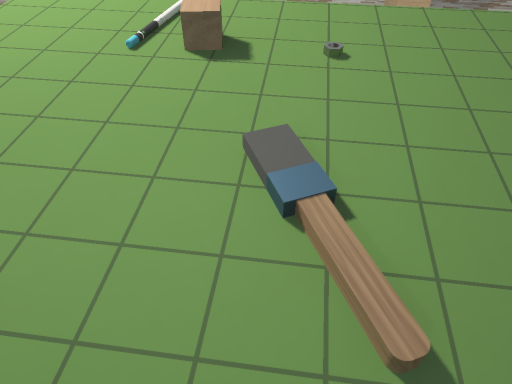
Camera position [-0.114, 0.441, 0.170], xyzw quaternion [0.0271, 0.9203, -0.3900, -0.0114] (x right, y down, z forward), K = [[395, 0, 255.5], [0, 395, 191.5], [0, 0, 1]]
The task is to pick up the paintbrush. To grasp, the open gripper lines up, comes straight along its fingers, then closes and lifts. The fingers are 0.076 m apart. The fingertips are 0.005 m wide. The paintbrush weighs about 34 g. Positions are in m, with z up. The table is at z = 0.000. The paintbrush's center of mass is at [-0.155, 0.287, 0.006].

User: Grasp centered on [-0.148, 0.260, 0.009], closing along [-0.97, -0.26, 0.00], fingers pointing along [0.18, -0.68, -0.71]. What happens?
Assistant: It's held firmly, and lifts cleanly.
